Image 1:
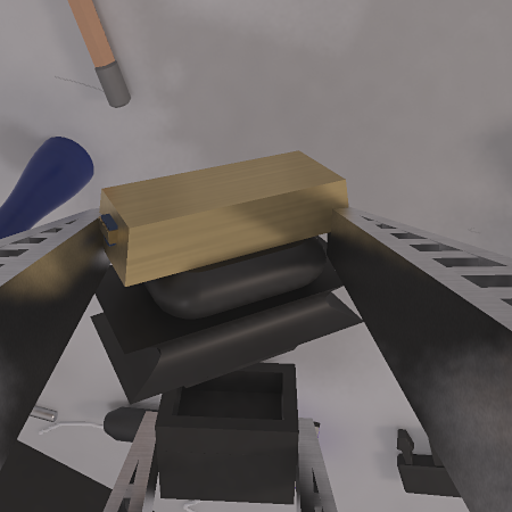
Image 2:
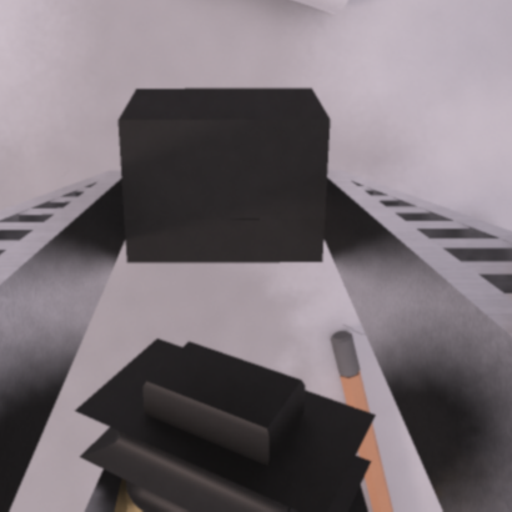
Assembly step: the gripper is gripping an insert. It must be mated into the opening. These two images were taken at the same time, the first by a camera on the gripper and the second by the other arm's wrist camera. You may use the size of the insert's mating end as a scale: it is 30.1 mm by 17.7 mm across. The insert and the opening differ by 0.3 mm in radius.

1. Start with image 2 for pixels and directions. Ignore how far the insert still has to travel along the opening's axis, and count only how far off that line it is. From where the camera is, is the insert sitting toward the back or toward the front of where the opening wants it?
front
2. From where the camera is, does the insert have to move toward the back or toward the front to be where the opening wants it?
back
